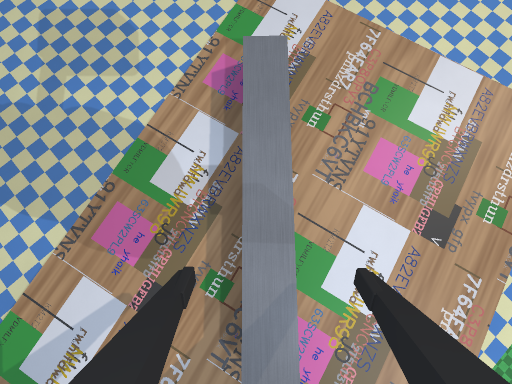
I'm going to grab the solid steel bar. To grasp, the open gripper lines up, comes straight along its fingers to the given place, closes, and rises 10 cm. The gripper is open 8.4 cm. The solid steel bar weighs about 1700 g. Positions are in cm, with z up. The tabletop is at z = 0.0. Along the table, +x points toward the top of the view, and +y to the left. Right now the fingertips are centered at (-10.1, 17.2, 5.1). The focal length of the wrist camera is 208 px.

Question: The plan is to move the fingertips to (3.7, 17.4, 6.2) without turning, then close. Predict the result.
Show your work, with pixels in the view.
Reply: Open fingertips: (197, 29) and (342, 30)
Their height above the table: 6.2 cm
Way in: clear.
Between the pads: nothing. They close 4.0 cm short of it.
Answer: The fingers miss it, and close on air.
